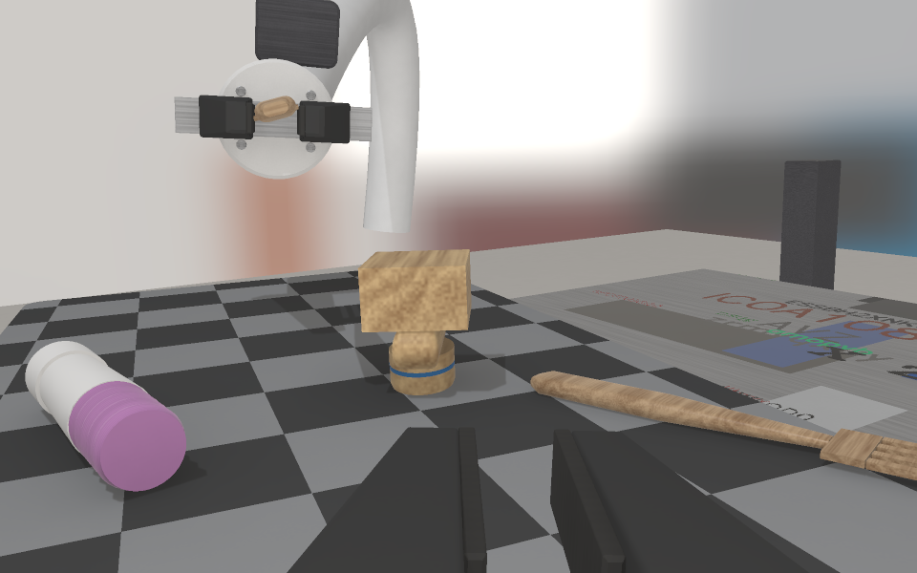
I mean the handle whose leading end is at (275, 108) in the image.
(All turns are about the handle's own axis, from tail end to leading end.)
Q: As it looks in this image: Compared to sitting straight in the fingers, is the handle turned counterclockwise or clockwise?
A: Counterclockwise
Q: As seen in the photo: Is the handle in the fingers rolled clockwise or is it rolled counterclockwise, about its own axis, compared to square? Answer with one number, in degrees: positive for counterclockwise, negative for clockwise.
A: 18.0
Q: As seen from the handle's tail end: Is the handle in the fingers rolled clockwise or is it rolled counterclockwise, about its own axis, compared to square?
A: Clockwise
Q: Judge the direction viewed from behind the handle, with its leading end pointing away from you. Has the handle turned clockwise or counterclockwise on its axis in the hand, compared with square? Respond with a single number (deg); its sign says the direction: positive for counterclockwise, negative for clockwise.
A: -18.0
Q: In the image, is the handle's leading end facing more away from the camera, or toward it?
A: Toward
